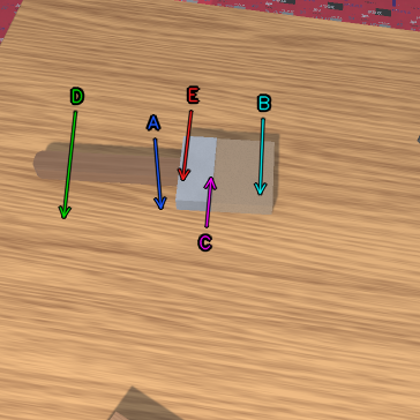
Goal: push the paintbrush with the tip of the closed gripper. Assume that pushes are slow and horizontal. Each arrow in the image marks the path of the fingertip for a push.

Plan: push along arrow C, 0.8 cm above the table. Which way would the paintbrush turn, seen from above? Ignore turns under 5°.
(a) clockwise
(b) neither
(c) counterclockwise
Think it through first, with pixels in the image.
The push goes from (206, 226) to (211, 178).
In the image, it goes mostly up.
The center of mass is at (184, 172).
The push's line passes right of the center of mass.
Pushing up, right of the center of mass, turns it counterclockwise.
Answer: c
